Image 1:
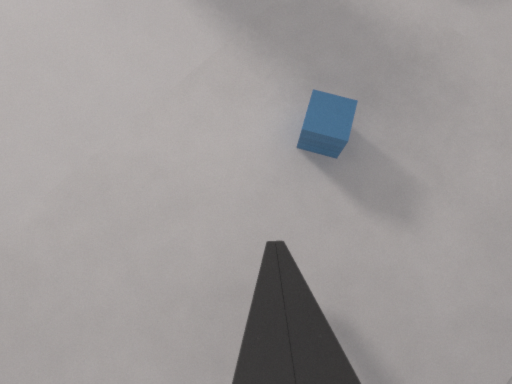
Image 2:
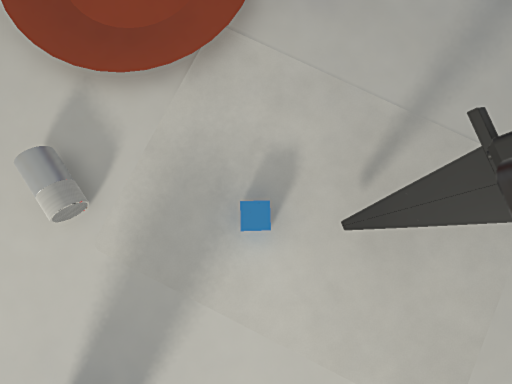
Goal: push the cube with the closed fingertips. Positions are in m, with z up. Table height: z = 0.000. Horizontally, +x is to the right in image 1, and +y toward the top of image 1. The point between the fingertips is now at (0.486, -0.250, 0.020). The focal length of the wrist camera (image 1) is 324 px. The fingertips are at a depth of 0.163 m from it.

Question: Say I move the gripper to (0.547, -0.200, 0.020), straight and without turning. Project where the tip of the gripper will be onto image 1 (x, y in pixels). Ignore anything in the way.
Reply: (386, 153)

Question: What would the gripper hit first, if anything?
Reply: Nothing
